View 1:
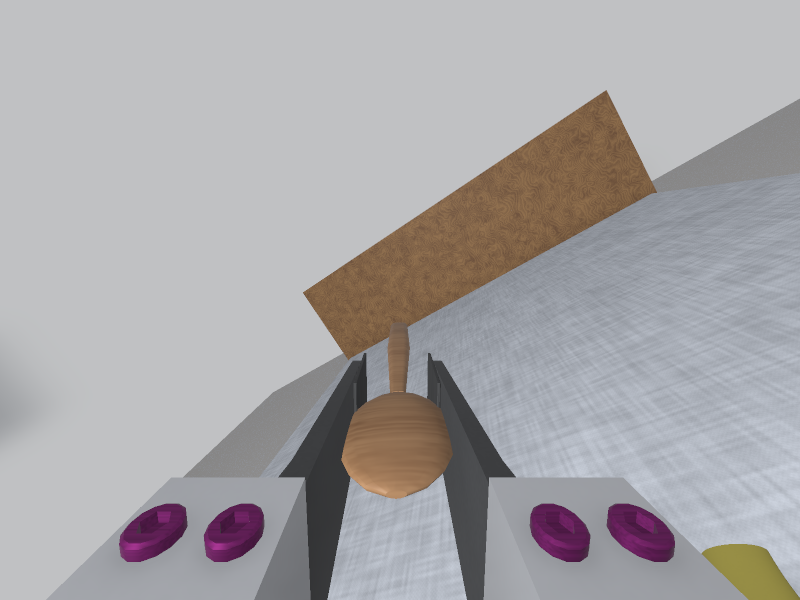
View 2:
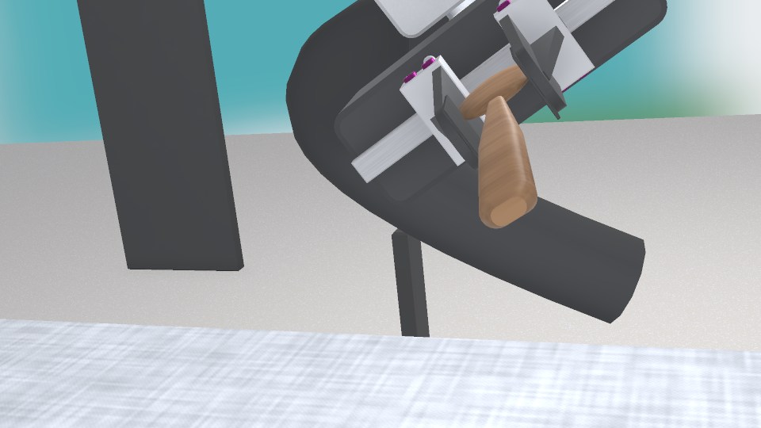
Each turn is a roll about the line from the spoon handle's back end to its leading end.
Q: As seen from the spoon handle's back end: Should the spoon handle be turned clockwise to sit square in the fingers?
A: Yes
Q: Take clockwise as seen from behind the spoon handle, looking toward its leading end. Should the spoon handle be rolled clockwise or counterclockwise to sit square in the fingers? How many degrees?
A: Clockwise, 3 degrees
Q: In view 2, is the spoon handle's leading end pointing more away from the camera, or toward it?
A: Toward
